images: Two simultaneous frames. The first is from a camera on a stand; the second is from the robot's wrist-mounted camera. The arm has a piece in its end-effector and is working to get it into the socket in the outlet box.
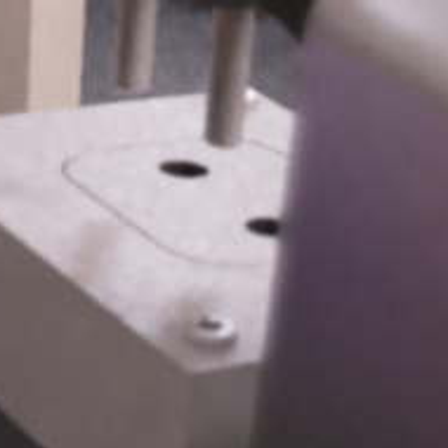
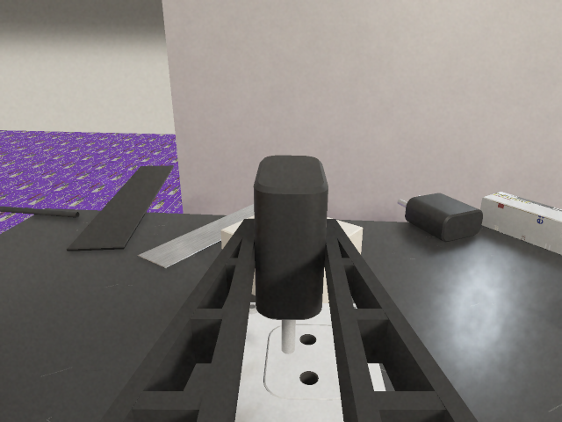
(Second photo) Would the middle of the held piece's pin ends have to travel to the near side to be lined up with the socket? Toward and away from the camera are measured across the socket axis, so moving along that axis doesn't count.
yes

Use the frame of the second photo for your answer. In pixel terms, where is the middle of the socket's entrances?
(308, 357)

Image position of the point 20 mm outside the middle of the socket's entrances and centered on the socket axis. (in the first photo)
(241, 26)

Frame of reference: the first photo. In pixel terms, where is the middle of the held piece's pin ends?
(175, 116)

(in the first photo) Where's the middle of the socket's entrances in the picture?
(226, 197)

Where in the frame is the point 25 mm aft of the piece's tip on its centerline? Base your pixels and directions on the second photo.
(289, 266)

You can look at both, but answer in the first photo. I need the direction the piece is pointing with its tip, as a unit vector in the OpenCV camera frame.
[-0.11, 0.86, 0.50]

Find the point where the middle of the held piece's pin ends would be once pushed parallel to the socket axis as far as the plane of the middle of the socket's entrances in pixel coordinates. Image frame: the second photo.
(288, 355)

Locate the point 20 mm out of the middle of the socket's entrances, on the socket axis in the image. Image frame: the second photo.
(309, 309)

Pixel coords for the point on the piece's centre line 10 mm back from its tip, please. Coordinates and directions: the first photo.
(182, 27)

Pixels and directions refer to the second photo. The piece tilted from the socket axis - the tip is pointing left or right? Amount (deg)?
left, 1 degree

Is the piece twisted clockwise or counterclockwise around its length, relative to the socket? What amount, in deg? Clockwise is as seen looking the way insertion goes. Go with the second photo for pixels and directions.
counterclockwise, 1 degree

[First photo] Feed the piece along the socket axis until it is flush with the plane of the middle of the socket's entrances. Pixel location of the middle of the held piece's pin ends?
(169, 202)

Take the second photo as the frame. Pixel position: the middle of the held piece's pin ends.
(288, 331)
